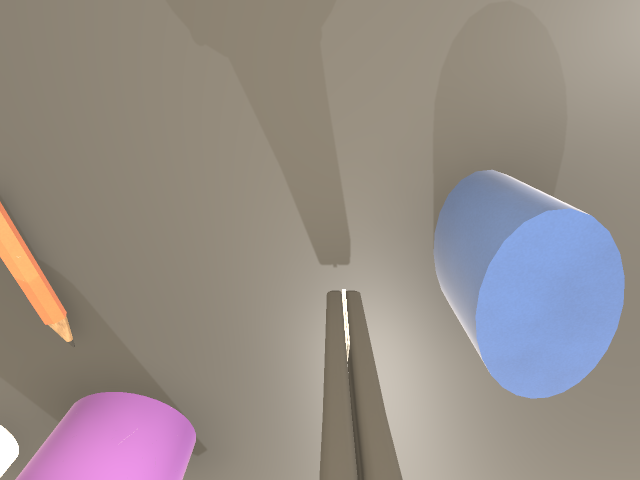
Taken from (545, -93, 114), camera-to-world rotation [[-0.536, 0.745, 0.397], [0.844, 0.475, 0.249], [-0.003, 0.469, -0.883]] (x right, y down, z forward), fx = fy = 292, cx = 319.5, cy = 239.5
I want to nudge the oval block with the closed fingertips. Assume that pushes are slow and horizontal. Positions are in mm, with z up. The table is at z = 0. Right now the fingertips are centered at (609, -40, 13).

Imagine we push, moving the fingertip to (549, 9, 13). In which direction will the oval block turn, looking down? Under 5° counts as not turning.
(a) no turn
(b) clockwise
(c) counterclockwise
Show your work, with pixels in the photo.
The push goes from (342, 298) to (529, 250).
In the photo, it goes mostly right.
The center of mass is at (512, 285). Projected to the push's height, it's at (501, 274).
The push's line passes above the center of mass.
Pushing right, above the center of mass, turns it clockwise.
Answer: b

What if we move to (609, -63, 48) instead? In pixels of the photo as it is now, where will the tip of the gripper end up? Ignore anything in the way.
(289, 338)
